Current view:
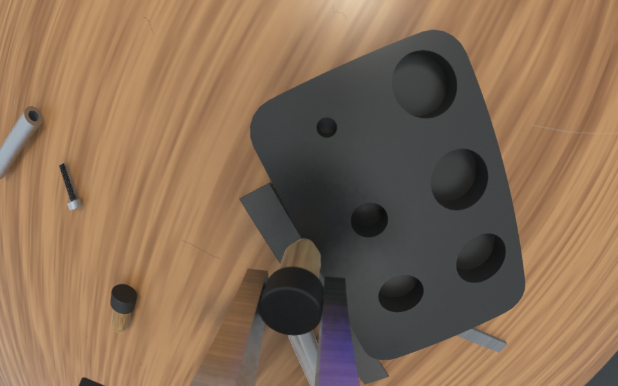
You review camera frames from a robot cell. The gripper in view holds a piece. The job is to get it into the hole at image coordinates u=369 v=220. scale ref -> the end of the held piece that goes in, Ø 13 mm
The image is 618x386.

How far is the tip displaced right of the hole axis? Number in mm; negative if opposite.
-23.4
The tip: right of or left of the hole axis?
left
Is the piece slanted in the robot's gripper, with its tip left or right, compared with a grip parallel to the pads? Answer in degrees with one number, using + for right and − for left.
+2
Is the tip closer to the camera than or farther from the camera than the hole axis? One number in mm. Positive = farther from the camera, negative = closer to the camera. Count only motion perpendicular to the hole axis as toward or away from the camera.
+9.9
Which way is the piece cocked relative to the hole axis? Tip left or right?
right
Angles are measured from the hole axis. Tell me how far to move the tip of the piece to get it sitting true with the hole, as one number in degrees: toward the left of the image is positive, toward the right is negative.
2°
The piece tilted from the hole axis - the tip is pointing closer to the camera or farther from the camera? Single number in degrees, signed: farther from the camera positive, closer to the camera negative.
0
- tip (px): [304, 247]
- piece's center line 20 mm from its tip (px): [297, 277]
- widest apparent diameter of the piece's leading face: 21 px
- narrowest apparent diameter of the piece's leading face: 19 px
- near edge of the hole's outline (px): [369, 202]
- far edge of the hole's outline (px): [369, 237]
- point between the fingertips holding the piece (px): [296, 282]
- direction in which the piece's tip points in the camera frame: [0.09, -0.31, 0.95]
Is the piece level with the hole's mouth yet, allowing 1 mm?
yes
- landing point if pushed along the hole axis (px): [304, 247]
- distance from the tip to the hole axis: 25.4 mm
